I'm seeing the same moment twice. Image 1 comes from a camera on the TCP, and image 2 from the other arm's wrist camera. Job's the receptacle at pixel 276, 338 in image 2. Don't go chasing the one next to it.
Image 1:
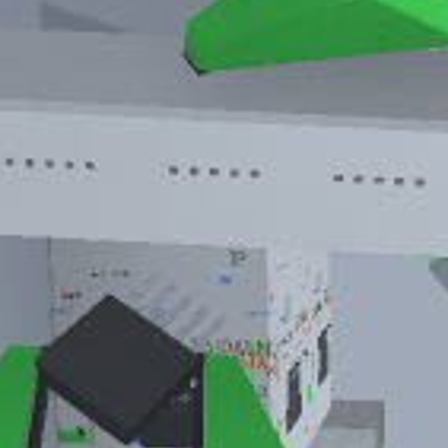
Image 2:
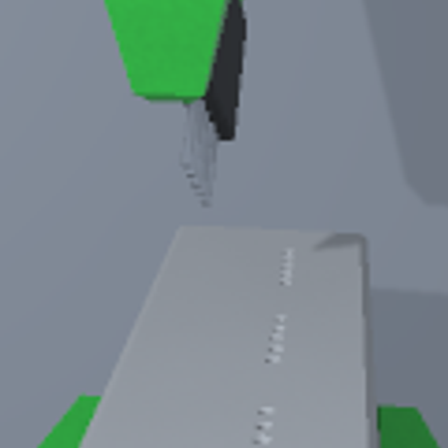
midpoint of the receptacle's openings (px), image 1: (213, 172)
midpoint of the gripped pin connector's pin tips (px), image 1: (190, 297)
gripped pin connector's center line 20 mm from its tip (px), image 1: (82, 400)
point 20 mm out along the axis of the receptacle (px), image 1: (211, 291)
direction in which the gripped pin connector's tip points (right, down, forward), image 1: [0.60, -0.53, 0.60]
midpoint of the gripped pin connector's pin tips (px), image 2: (196, 186)
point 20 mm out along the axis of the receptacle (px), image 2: (284, 131)
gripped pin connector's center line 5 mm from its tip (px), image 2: (202, 135)
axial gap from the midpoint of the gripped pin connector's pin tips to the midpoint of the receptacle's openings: 14.0 mm
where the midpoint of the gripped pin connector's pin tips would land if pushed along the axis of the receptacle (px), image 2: (194, 325)
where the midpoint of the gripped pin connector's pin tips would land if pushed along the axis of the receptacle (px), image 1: (193, 217)
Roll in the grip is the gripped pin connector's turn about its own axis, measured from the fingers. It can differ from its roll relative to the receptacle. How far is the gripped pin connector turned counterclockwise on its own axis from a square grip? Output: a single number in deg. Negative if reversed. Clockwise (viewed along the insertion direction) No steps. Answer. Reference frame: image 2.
-6
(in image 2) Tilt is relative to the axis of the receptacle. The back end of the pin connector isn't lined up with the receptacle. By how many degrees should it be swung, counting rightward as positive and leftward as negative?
-4°
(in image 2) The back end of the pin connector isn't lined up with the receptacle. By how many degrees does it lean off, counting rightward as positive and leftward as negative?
+4°
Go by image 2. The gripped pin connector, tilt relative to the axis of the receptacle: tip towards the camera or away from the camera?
towards
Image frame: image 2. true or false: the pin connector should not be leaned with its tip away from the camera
false
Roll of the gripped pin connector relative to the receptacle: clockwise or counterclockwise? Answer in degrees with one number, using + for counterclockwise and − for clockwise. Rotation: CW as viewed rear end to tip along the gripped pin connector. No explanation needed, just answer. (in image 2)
-6
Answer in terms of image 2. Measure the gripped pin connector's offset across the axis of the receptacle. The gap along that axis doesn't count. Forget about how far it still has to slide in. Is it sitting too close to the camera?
No
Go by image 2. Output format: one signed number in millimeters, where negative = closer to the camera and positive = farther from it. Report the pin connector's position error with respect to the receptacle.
2.8
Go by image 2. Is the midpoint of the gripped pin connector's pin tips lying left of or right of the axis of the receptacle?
left
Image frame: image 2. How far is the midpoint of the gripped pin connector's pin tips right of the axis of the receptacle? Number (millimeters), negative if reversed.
-7.8
